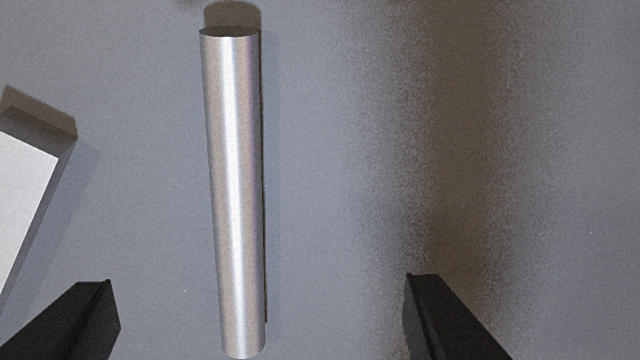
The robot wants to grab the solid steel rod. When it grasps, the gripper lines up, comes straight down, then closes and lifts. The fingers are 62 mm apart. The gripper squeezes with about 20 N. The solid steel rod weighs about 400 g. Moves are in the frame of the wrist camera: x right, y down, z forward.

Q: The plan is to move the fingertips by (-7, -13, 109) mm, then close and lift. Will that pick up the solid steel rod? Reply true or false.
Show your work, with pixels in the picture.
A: Open fingertips: (197, 212) and (345, 210)
Their height above the table: 11 mm
Way in: clear.
The fingers overlap it by 10 mm from their tips.
Width at the pads: 20 mm
Once gripped, the pads press on it about 5° from head-on.
Weight: about 400 g
Center of mass: (237, 209), 1 mm horizontally from the middle of where it's gripped
The pads can hold that.
Answer: true
